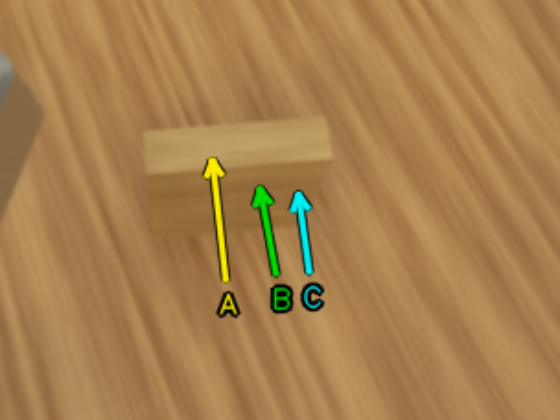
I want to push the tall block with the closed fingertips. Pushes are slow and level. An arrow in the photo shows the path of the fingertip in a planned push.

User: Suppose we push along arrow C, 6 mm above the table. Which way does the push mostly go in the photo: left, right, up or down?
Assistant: up

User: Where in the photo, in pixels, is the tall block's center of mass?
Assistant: [230, 184]

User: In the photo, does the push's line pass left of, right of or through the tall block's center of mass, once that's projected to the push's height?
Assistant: Right of it

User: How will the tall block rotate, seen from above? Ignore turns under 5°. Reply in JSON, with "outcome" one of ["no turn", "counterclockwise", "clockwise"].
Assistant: {"outcome": "counterclockwise"}
